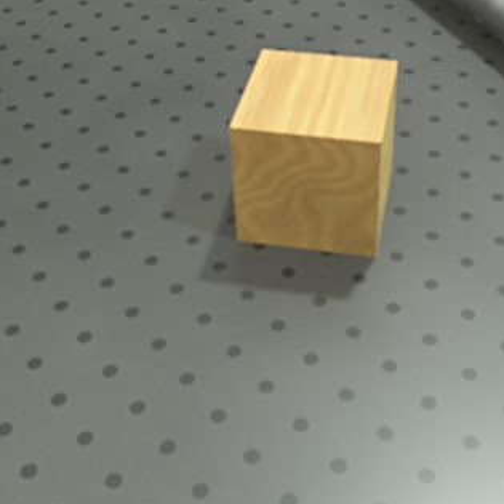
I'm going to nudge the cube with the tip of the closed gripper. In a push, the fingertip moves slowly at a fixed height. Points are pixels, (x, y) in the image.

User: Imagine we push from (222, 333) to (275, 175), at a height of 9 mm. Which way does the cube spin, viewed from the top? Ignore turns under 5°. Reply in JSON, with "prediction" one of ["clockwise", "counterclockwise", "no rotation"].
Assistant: {"prediction": "clockwise"}
